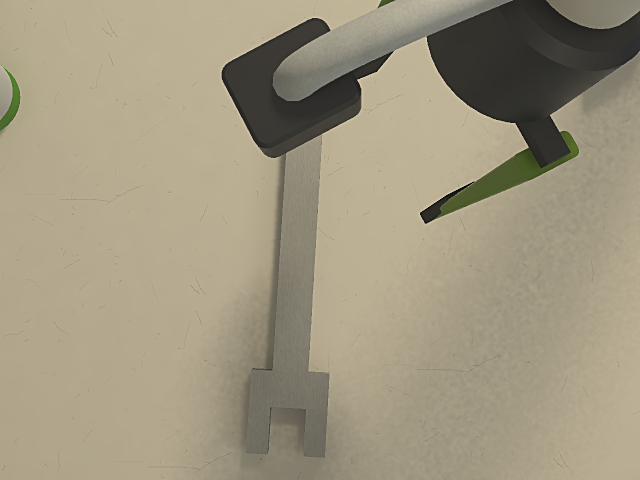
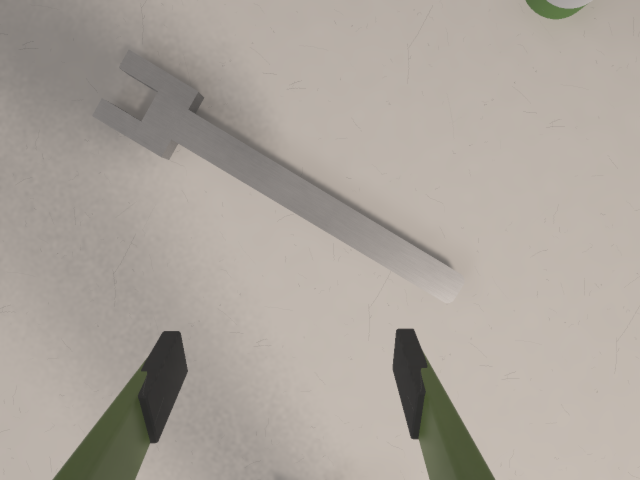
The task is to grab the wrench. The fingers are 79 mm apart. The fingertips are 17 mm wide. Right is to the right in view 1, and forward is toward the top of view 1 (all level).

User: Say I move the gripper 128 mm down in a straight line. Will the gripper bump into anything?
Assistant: No.
